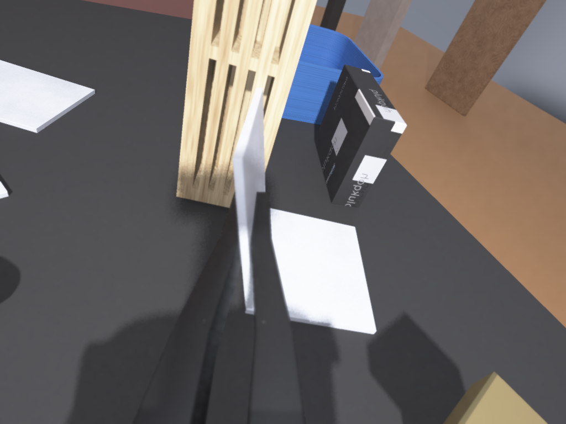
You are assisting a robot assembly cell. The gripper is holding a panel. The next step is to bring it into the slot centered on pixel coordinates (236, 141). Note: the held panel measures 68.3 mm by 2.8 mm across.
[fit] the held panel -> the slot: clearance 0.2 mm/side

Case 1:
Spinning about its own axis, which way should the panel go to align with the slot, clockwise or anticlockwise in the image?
It should go clockwise.

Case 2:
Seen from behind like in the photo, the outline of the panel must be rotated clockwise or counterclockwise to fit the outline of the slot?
clockwise

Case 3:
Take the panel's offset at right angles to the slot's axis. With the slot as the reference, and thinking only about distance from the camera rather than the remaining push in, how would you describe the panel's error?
Further from the camera than the target

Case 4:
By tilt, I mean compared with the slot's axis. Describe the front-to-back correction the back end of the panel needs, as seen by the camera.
Leaning away from the camera

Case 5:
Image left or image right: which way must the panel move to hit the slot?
Image left

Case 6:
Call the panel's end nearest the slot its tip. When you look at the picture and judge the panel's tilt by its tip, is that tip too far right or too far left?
The tip is too far right.

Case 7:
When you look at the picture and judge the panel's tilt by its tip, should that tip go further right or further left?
The tip should go further left.

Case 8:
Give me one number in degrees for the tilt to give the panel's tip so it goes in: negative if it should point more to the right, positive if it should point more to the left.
+2.7°
